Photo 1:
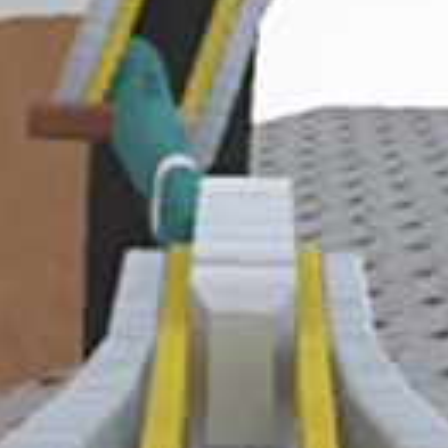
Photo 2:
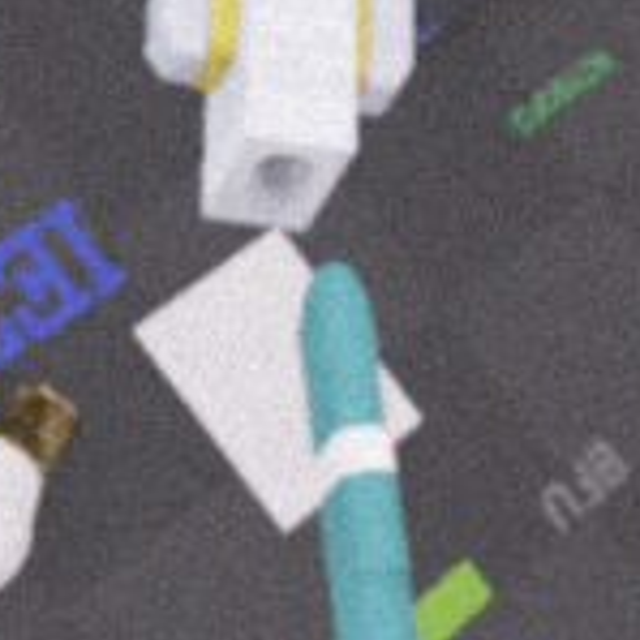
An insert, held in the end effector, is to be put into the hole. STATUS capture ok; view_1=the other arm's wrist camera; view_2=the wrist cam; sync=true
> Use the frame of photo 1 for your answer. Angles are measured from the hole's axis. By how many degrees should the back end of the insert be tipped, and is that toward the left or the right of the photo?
9°, toward the right.

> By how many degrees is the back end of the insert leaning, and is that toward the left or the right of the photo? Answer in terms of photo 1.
9°, toward the left.

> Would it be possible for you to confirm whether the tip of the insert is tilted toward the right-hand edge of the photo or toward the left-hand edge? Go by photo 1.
It is tilted toward the right-hand edge.

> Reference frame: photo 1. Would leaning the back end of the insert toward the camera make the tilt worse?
No

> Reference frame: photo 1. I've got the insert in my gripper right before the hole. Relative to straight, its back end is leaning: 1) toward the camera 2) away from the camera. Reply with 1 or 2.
2

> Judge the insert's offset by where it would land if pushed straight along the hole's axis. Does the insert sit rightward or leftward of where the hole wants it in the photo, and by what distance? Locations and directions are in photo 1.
Leftward, 4.1 mm

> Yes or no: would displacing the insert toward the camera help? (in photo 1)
Yes

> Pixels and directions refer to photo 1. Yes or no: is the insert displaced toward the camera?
No
